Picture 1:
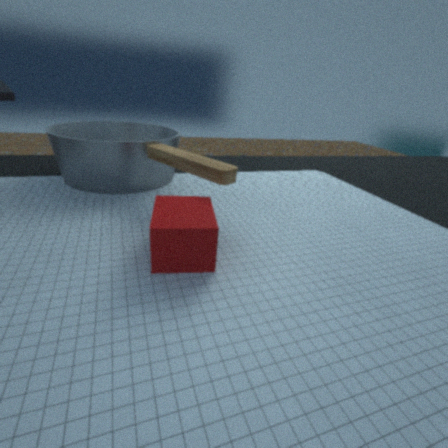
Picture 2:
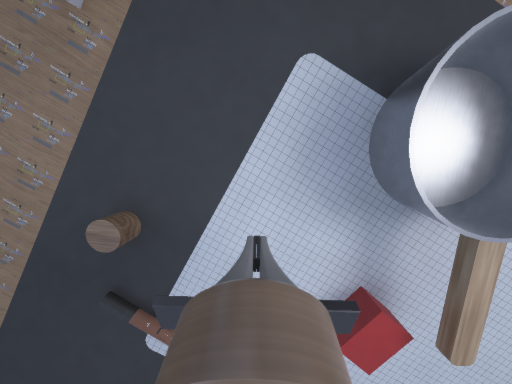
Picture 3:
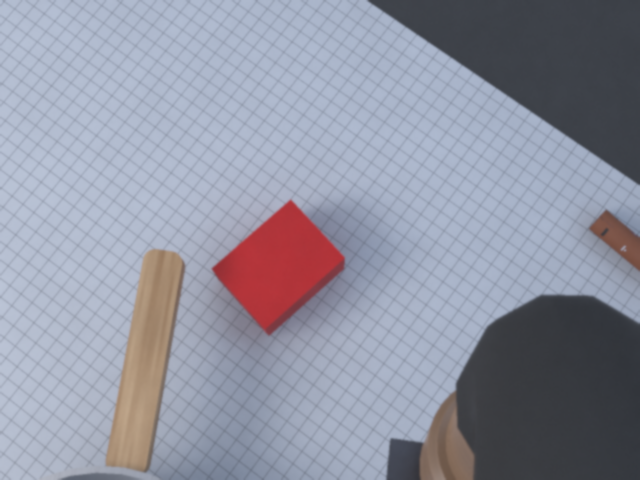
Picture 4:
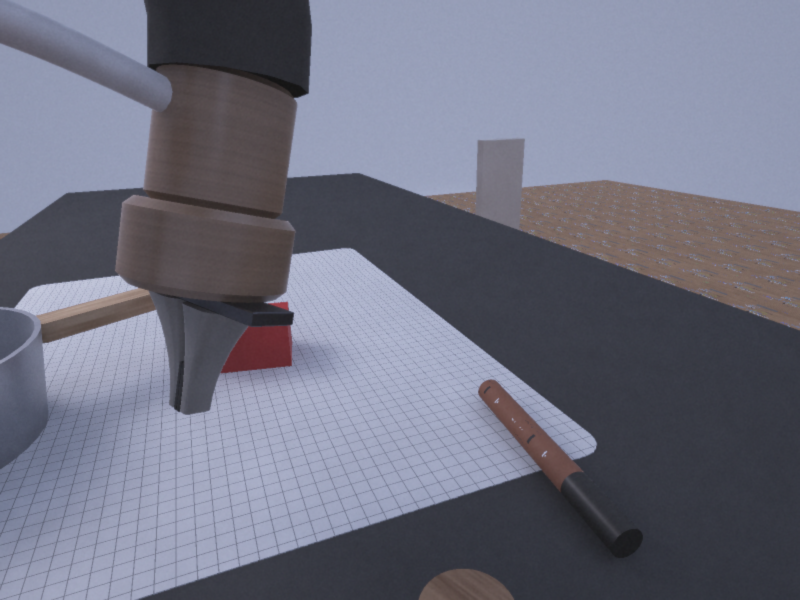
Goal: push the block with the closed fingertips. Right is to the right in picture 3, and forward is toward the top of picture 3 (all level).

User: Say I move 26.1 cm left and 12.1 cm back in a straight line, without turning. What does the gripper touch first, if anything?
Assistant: The pan
